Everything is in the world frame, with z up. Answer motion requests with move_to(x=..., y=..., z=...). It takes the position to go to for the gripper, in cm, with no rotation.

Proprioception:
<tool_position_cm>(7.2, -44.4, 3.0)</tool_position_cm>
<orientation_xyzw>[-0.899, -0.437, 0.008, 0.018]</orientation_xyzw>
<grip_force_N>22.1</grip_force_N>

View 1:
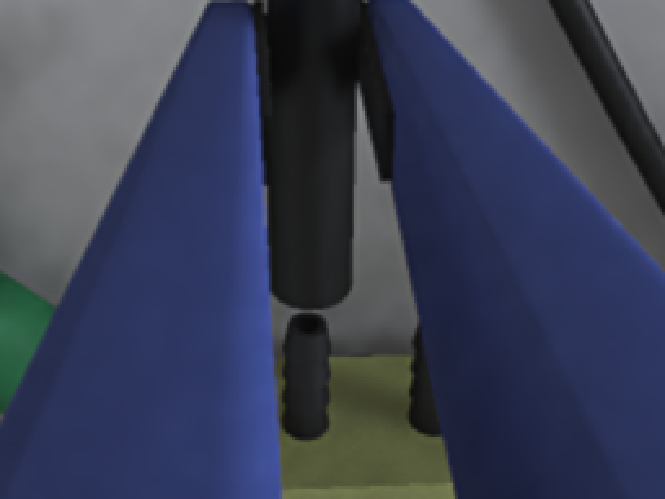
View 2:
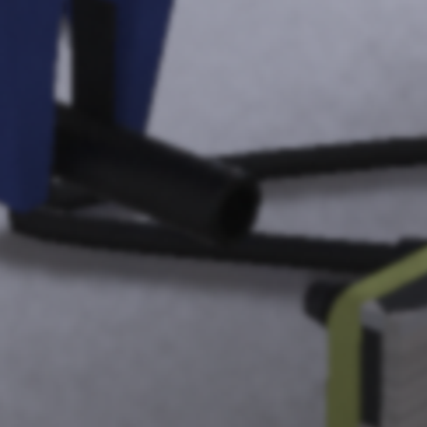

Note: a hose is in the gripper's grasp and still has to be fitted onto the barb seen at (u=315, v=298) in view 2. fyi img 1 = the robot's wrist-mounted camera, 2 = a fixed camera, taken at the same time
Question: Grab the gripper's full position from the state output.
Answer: (7.2, -44.4, 3.0)
